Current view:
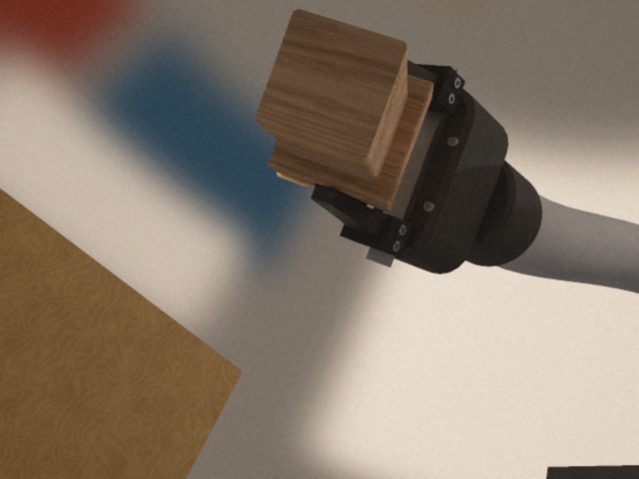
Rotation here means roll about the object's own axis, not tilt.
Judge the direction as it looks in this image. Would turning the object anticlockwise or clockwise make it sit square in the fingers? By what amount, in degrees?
0 deg
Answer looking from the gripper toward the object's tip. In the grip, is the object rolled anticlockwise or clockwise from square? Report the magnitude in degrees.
0 deg
